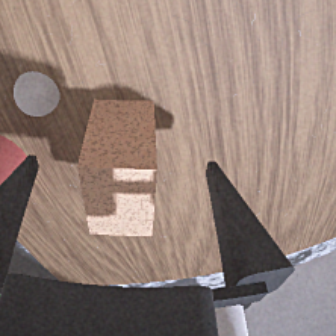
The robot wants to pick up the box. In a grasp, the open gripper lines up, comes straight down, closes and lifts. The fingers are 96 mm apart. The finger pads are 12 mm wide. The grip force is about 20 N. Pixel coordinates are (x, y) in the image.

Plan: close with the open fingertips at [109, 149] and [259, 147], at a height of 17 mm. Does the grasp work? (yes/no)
no
